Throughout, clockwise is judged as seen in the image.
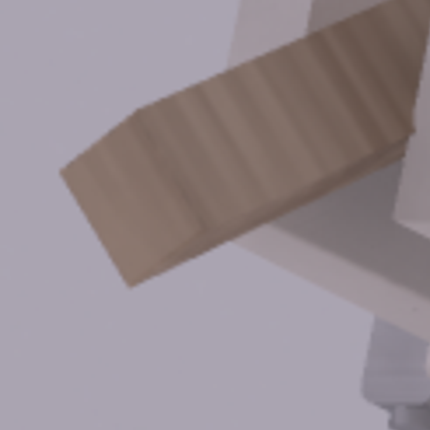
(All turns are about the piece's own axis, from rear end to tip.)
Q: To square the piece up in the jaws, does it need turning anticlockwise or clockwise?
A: Clockwise
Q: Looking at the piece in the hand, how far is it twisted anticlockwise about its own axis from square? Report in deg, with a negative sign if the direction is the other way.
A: +25.8
